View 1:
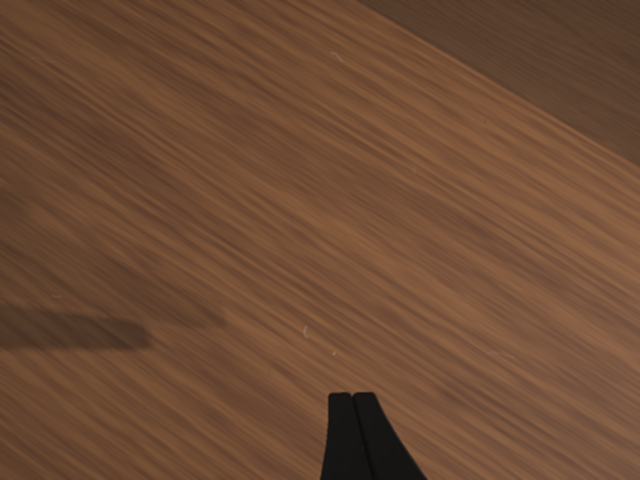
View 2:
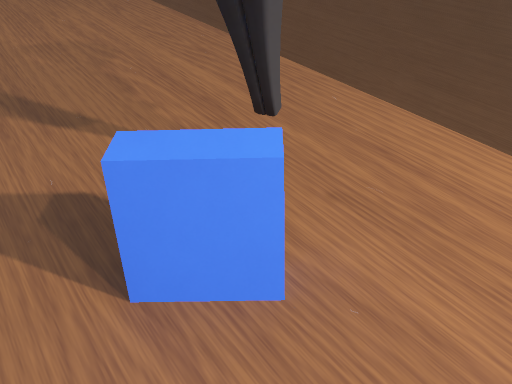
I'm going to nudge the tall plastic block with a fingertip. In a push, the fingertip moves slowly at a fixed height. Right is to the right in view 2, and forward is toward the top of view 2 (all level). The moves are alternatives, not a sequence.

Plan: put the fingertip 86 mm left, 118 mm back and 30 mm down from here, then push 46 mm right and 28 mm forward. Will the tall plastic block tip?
No.

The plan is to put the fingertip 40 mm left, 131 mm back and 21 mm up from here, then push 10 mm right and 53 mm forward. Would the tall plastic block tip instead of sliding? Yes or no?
Yes

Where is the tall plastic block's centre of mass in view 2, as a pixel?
(203, 218)
